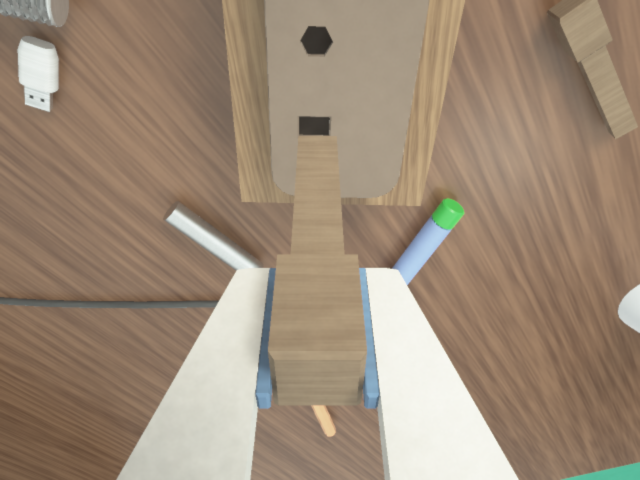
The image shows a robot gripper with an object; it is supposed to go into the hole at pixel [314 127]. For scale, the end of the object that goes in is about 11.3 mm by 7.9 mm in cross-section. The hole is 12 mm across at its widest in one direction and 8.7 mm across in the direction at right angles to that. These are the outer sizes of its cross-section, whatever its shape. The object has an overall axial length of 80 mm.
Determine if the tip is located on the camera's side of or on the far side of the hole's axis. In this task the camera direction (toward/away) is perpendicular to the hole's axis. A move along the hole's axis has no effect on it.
Camera's side
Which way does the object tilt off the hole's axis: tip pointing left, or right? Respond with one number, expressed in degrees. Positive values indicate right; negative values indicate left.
0
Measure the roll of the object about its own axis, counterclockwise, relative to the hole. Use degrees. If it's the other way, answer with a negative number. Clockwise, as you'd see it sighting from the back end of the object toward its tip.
2
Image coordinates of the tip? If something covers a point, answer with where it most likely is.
(317, 147)
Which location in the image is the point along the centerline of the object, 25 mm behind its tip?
(317, 195)
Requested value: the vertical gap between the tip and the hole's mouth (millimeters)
42.7
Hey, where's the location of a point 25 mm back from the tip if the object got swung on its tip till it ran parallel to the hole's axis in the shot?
(317, 195)
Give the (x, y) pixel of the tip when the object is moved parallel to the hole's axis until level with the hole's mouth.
(317, 90)
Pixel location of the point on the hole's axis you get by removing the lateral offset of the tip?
(313, 189)
